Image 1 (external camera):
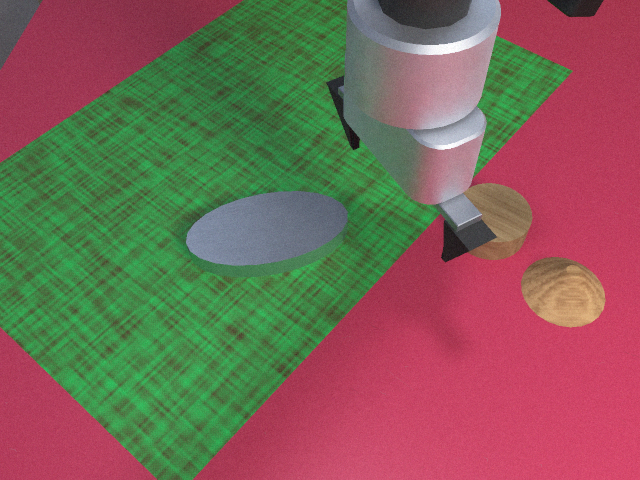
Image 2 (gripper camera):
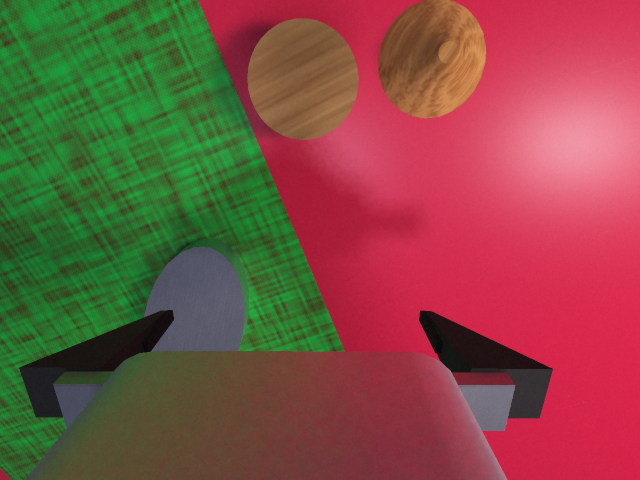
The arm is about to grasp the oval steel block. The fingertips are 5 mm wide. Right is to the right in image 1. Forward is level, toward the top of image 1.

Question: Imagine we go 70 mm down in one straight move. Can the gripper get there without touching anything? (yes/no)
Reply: yes
